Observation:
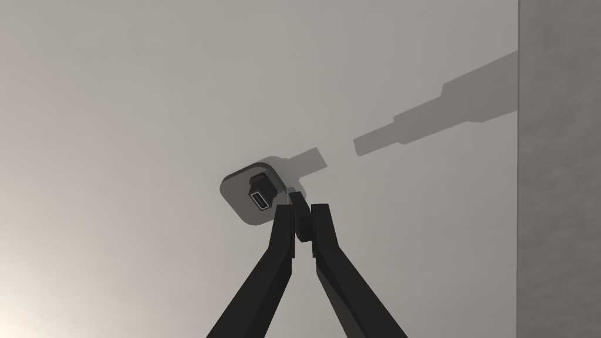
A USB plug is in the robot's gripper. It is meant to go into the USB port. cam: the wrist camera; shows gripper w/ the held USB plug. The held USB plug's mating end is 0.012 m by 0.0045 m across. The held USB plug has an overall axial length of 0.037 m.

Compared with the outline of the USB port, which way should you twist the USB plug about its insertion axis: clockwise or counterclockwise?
Twist it counterclockwise.

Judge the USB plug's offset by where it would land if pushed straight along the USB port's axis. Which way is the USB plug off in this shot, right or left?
It's off to the right.

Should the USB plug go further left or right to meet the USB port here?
left

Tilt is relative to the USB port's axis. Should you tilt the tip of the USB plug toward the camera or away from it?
toward

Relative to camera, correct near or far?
Far

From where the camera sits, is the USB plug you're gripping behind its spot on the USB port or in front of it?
In front

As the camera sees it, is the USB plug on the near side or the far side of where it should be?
the near side

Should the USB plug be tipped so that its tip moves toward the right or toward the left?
Its tip should move toward the right.

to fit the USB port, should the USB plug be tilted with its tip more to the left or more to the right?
right
